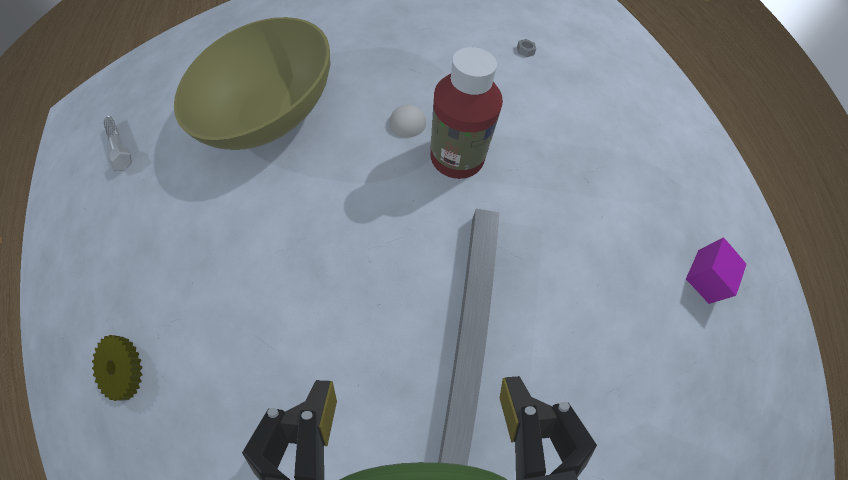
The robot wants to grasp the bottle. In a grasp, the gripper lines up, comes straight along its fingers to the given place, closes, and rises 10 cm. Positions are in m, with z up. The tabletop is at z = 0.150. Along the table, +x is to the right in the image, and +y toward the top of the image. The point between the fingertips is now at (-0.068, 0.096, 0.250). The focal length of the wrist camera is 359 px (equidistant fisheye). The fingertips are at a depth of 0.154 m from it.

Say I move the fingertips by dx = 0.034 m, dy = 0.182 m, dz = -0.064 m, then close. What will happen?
It's held firmly, and lifts cleanly.

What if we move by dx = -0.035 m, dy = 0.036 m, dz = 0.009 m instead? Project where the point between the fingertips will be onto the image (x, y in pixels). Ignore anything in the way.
(340, 311)

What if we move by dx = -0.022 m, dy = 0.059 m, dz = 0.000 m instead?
(373, 267)

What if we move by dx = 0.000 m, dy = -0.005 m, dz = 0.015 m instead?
(418, 407)

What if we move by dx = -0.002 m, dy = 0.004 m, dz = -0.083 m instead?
(415, 375)
